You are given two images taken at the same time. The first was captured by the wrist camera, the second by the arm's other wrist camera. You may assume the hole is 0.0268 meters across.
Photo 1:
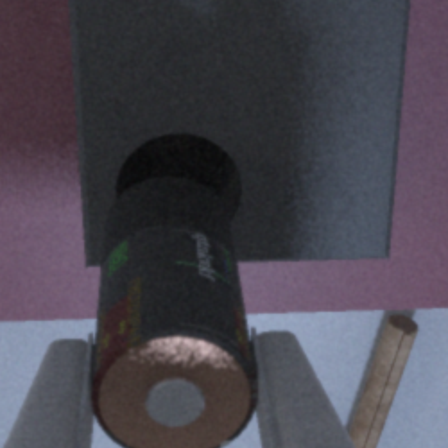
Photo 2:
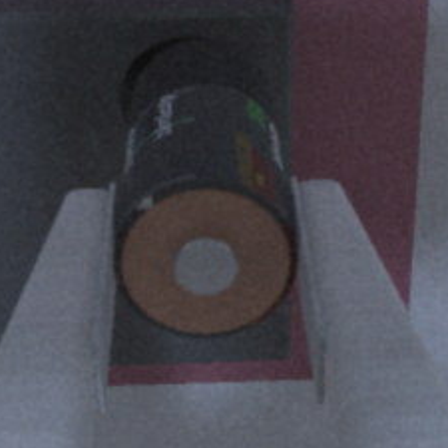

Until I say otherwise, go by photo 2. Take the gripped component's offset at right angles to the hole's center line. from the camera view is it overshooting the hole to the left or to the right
to the right
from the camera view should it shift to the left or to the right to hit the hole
to the left
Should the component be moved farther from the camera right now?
Yes
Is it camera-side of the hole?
Yes.
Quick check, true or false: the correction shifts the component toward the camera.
False
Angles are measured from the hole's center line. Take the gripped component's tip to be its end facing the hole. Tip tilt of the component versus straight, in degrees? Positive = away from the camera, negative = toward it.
+2°
